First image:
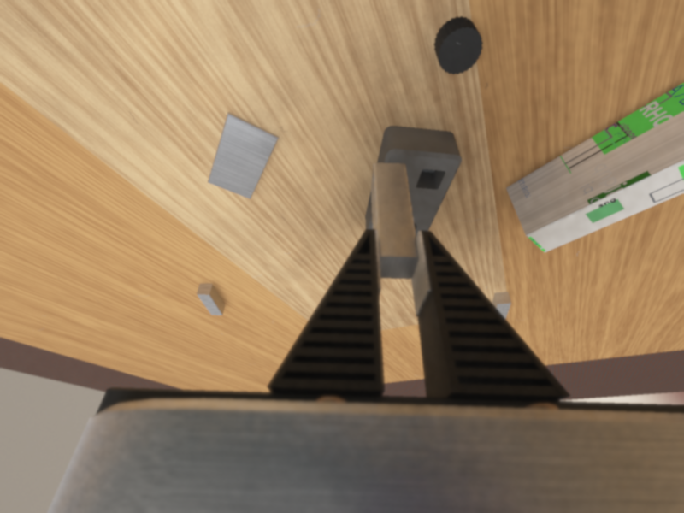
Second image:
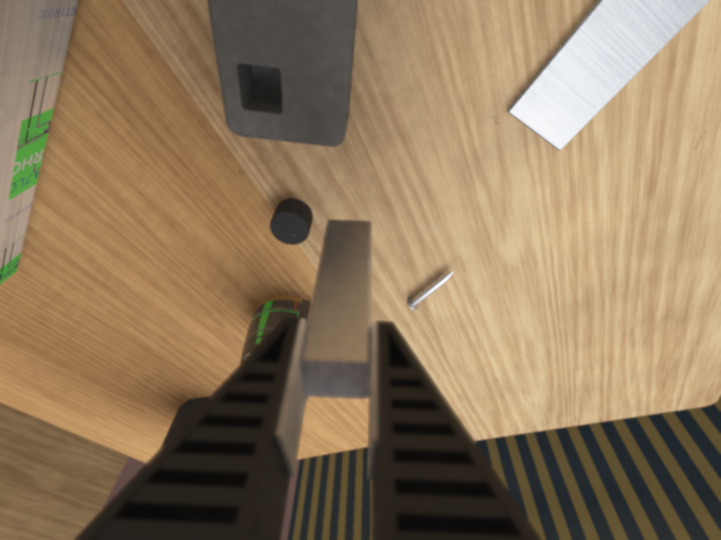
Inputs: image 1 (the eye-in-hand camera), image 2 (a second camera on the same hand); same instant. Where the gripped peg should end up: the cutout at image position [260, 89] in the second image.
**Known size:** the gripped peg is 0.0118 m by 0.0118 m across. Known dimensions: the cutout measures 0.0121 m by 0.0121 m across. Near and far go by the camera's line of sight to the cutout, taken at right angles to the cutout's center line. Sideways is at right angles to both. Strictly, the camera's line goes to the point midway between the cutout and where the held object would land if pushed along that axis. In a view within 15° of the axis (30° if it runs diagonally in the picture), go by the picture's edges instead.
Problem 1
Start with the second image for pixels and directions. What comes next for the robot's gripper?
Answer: Roll the gripped peg 5 degrees clockwise, as seen from its tail end. Shift the gripped peg 36.3 mm left and 14.0 mm closer to the camera. Then slide it straight in.

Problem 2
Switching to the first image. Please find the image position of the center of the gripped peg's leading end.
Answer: [387, 176]

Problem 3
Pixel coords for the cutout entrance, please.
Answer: [430, 179]

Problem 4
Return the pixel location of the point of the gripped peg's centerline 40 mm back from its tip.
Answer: [395, 263]

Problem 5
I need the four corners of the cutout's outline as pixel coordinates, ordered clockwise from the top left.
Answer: [422, 168], [446, 171], [438, 189], [415, 187]

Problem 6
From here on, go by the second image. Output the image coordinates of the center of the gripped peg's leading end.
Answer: [349, 238]

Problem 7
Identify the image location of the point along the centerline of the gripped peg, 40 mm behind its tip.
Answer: [337, 371]

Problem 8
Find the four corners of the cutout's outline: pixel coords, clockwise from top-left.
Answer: [236, 62], [280, 68], [282, 114], [242, 109]

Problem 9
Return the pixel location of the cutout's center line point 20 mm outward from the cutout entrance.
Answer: [239, 110]

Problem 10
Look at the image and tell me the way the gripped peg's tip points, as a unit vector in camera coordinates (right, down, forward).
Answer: [0.03, -0.65, 0.76]

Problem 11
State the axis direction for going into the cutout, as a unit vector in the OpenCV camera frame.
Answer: [0.03, -0.66, 0.75]

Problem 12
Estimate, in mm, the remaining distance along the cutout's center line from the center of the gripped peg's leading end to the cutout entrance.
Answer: 32.3 mm

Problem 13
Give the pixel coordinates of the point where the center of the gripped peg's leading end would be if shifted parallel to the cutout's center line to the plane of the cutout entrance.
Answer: [354, 183]

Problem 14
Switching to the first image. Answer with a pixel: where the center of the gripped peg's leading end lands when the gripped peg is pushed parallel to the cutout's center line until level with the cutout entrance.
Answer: [383, 127]

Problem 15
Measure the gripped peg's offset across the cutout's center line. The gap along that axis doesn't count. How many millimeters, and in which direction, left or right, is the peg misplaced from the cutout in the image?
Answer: 17.4 mm, left
